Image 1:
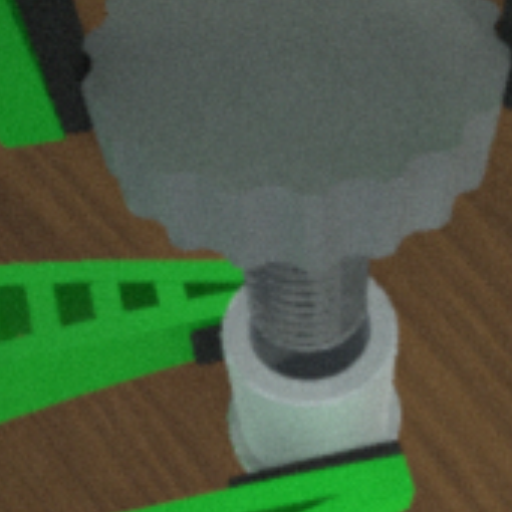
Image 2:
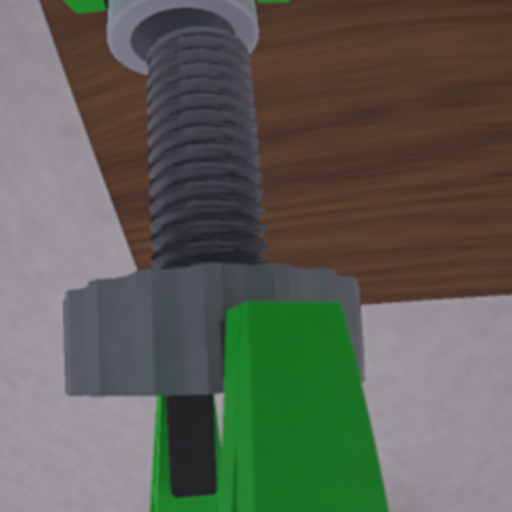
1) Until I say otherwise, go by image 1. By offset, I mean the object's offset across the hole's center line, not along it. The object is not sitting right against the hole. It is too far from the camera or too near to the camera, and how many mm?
Too far from the camera, by 1.6 mm.
